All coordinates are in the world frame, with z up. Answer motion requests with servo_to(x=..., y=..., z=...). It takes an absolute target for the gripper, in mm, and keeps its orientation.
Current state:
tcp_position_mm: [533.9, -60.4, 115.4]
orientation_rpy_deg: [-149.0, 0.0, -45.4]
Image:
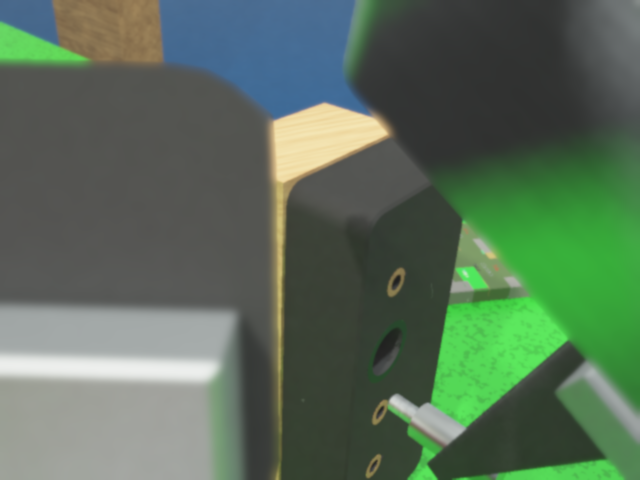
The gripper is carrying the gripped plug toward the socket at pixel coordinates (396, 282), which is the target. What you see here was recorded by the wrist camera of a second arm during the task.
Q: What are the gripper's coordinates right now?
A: [533.9, -60.4, 115.4]
